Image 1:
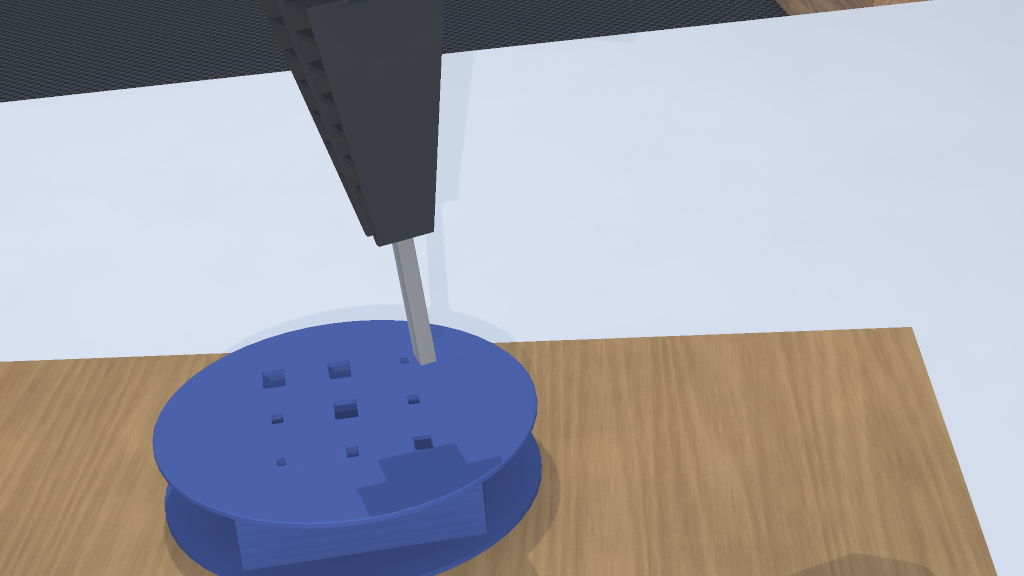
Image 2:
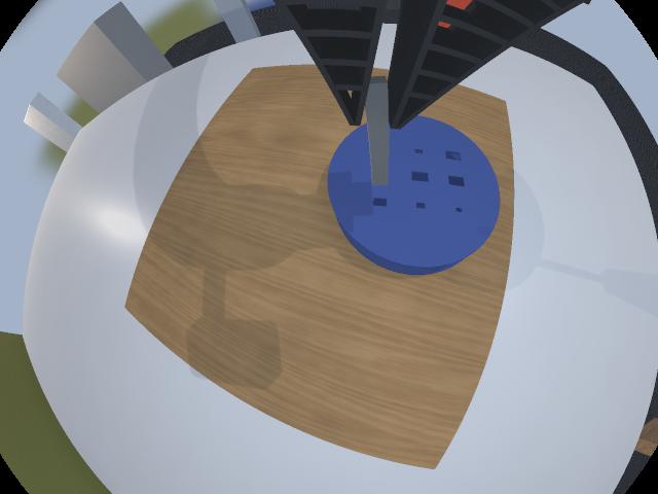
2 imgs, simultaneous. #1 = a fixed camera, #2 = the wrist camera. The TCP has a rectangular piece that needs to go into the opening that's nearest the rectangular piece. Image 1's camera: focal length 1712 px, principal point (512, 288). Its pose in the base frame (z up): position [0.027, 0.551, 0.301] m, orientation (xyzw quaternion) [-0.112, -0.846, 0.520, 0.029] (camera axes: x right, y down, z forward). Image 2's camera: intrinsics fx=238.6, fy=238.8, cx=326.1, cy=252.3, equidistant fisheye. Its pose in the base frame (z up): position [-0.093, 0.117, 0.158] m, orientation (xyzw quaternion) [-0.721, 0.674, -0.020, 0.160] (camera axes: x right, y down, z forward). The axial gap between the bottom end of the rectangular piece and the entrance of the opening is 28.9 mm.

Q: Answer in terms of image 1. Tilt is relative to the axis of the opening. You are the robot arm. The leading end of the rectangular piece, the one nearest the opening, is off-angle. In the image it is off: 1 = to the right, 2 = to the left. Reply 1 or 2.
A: 1

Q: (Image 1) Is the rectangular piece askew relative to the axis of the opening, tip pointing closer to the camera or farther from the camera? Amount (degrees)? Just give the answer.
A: 1.9° farther

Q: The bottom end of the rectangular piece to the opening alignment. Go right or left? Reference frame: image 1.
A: Left

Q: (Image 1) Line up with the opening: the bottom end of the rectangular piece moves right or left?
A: Left

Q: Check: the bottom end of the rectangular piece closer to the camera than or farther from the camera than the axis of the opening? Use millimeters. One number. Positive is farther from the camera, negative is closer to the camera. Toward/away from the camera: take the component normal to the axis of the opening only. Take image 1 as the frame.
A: 0.0

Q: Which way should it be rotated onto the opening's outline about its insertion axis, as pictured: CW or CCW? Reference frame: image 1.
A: CW

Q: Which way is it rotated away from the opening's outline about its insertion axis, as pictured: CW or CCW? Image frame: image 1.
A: CCW

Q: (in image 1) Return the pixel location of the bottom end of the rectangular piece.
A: (425, 357)

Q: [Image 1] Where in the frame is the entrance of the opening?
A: (422, 441)

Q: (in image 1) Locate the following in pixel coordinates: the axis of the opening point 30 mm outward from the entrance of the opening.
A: (413, 354)

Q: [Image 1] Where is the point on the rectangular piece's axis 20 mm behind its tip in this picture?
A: (413, 298)

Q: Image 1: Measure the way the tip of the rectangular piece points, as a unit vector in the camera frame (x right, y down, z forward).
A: [0.14, 0.86, 0.49]

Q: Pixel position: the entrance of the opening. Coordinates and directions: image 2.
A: (379, 201)

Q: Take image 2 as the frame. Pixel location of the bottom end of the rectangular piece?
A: (380, 181)

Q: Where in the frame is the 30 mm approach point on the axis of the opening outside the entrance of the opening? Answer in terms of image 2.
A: (380, 175)

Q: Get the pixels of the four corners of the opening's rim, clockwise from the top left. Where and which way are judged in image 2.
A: (373, 197), (386, 198), (386, 206), (373, 205)

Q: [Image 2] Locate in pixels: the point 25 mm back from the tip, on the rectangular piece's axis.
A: (378, 146)

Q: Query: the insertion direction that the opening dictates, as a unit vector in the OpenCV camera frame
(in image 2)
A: [0.19, 0.26, 0.95]

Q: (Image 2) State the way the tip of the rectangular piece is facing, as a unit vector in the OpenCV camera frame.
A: [0.20, 0.33, 0.92]

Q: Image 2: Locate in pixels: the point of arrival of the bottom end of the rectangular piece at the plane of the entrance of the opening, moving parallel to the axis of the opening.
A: (379, 206)

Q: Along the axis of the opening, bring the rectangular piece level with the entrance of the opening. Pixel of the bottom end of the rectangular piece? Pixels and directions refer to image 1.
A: (433, 440)

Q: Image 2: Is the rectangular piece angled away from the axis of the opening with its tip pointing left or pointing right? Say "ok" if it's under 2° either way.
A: ok

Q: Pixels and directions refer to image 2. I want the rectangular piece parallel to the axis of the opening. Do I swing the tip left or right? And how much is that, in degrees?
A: 1.5° left

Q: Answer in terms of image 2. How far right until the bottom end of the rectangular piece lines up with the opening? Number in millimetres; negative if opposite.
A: 0.3
